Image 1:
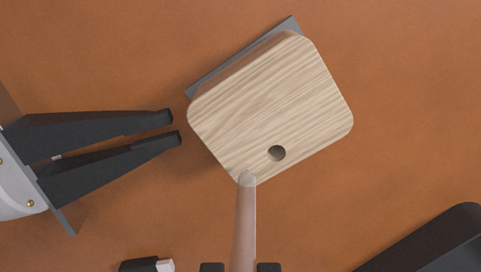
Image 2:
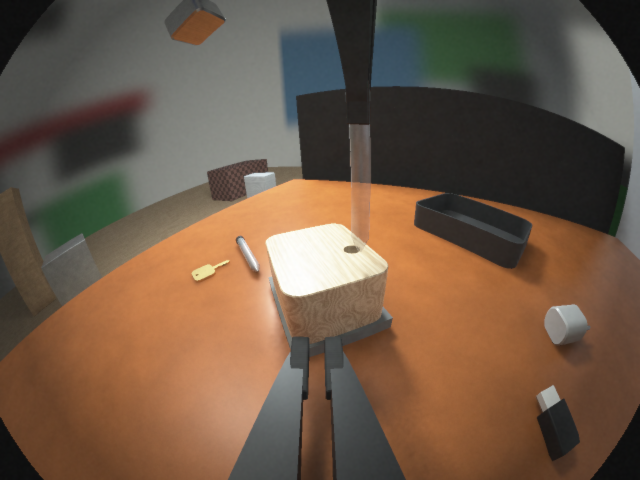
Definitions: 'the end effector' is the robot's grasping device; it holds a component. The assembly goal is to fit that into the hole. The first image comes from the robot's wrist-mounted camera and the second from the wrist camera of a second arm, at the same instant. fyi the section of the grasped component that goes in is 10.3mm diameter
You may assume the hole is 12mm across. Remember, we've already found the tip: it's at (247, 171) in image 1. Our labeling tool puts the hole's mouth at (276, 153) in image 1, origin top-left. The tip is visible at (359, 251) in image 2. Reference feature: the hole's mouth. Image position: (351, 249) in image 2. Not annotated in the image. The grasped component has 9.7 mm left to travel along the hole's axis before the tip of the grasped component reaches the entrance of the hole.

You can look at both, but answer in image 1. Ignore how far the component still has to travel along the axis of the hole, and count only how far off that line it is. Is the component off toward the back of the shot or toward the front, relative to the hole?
Toward the back
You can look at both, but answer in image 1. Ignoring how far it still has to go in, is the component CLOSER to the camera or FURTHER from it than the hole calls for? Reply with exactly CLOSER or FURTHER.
FURTHER
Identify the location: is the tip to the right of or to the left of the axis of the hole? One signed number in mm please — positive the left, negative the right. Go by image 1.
19
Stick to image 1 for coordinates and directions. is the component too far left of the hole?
yes
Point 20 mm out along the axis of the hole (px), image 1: (280, 169)
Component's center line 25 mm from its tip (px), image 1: (246, 195)
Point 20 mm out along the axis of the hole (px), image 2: (351, 223)
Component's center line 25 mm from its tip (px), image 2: (360, 213)
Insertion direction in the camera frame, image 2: [0.06, 0.88, 0.48]
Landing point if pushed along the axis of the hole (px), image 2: (359, 264)
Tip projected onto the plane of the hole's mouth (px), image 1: (247, 163)
